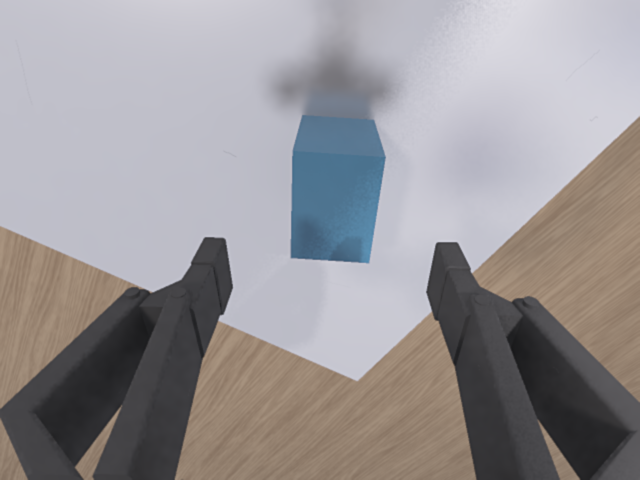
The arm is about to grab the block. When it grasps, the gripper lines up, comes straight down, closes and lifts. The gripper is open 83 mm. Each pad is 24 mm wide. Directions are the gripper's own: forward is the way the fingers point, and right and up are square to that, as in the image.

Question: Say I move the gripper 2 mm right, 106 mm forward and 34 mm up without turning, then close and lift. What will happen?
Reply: A finger catches its edge, and pushes it aside.

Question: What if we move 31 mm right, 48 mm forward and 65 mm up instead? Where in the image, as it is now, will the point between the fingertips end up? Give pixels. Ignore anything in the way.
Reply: (406, 76)

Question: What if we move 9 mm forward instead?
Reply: (329, 253)

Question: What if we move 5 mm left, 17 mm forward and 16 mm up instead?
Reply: (317, 211)

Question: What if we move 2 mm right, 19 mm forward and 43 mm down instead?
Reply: (332, 311)

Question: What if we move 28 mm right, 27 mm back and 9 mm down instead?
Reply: (404, 333)

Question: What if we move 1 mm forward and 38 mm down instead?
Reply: (328, 330)

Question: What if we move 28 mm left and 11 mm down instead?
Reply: (263, 286)
